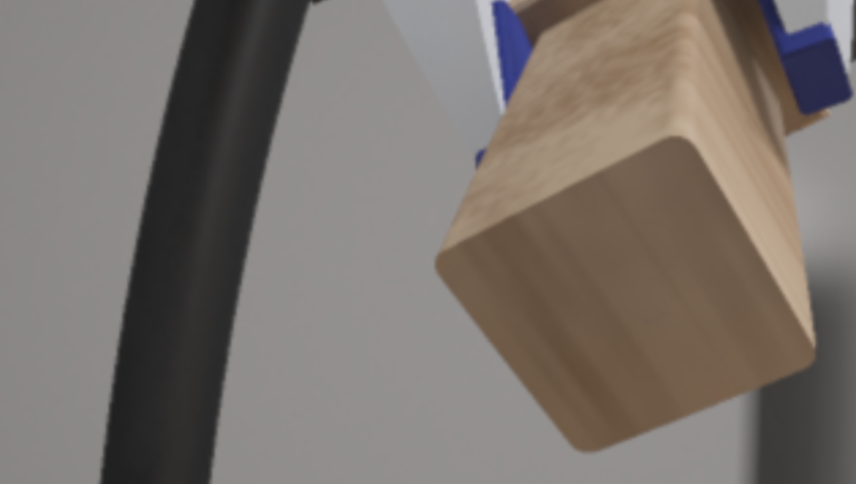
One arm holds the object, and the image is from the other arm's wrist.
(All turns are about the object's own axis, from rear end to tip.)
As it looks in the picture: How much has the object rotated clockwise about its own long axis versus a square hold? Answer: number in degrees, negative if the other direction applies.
-8
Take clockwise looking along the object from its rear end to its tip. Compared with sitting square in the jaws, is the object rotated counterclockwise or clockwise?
Clockwise
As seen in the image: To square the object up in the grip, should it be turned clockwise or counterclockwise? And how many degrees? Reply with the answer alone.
8° clockwise
